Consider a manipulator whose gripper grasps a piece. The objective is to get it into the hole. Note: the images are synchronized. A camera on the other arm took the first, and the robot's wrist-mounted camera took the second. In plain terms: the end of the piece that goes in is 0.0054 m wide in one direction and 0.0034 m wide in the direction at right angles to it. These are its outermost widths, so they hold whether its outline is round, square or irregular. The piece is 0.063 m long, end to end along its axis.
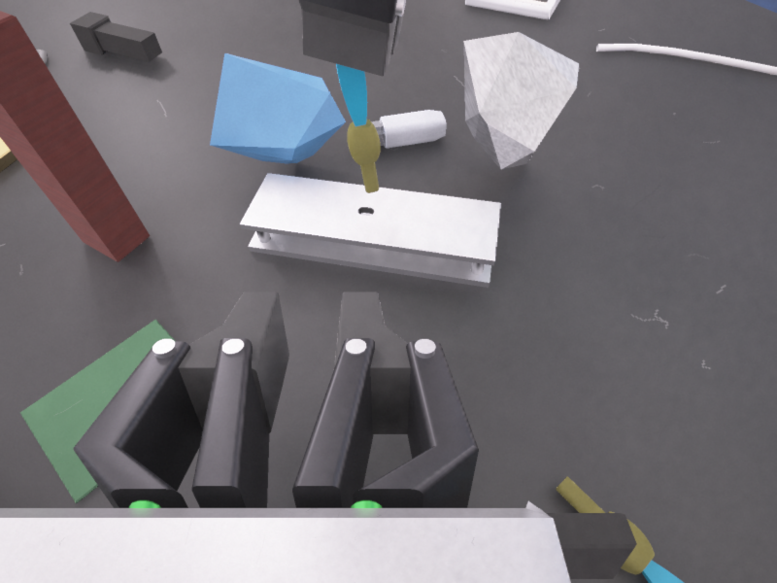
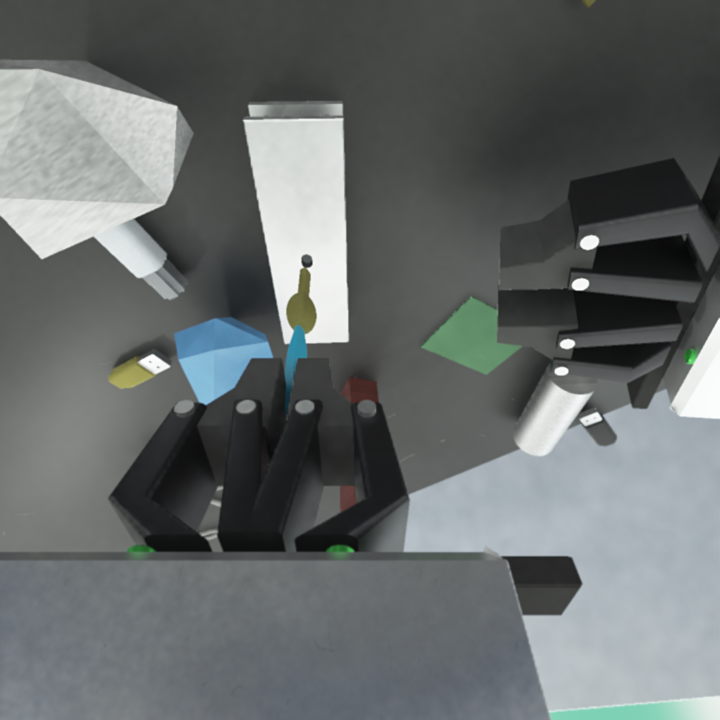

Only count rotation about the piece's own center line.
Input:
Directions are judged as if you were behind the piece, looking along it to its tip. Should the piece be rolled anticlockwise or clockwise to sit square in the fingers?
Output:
clockwise

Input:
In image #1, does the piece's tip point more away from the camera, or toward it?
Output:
away

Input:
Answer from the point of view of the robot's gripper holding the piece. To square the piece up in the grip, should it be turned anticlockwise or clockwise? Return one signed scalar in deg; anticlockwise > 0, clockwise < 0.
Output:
-23

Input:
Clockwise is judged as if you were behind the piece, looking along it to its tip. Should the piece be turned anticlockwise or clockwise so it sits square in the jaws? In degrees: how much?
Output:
clockwise, 23°
